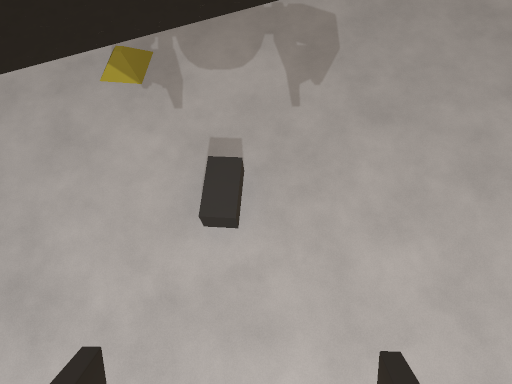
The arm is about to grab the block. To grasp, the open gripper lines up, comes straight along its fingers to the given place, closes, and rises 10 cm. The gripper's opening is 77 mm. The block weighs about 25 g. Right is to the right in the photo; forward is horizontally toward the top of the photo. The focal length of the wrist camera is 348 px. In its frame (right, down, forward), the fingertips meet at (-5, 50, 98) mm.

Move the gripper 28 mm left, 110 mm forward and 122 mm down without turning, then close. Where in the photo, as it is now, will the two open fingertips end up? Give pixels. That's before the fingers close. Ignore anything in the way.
(167, 200) and (270, 199)

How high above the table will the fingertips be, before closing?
15 mm

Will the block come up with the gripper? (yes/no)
yes

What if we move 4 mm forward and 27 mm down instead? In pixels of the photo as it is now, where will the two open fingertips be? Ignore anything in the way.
(139, 354) and (355, 358)

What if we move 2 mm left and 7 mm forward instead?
(102, 341) and (366, 345)

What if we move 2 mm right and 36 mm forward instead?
(131, 248) and (367, 248)
